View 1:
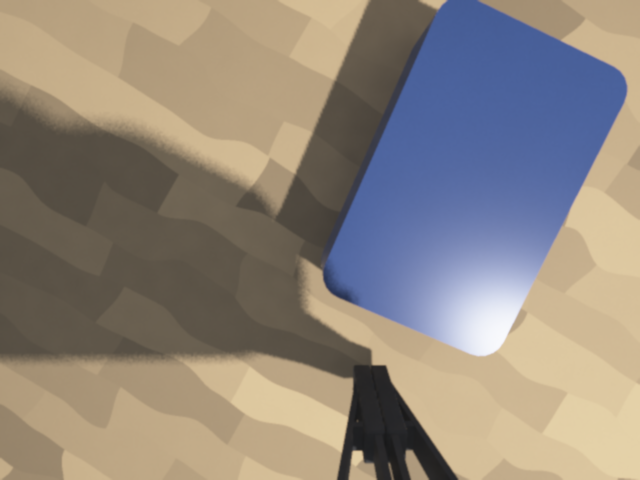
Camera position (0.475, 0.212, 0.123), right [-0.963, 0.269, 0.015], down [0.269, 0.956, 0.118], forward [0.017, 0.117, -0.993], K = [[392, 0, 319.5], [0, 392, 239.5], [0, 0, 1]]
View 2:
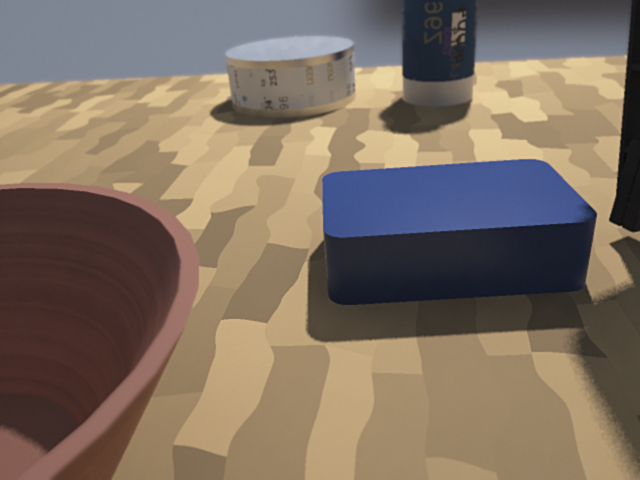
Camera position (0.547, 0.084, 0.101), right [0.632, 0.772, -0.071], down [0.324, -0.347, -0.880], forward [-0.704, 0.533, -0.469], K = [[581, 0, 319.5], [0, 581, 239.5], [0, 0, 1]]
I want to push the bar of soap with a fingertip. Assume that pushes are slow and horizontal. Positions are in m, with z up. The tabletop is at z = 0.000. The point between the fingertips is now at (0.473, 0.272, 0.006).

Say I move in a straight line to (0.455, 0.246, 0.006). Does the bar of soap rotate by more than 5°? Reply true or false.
false
